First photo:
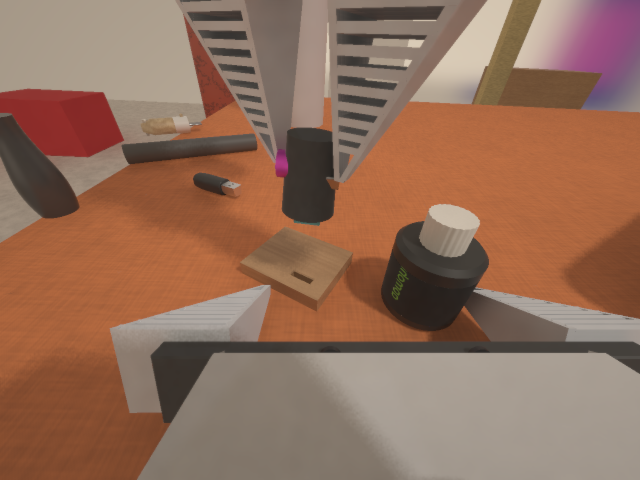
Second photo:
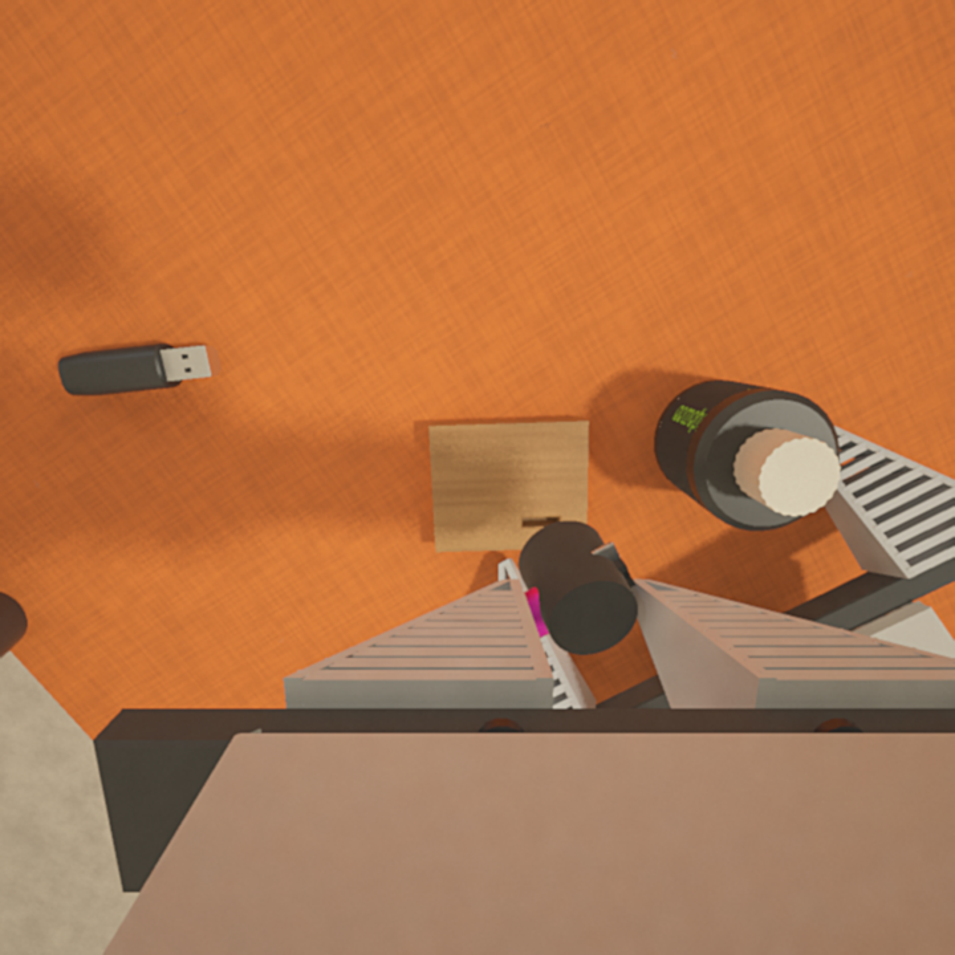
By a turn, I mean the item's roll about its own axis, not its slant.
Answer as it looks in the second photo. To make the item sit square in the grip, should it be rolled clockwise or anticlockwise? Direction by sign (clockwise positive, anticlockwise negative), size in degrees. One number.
27
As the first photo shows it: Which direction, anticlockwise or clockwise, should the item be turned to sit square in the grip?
clockwise
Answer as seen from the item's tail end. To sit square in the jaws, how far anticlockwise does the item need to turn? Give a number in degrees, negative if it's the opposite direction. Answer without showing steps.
-27
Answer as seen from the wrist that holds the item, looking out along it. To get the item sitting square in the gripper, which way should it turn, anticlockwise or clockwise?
clockwise
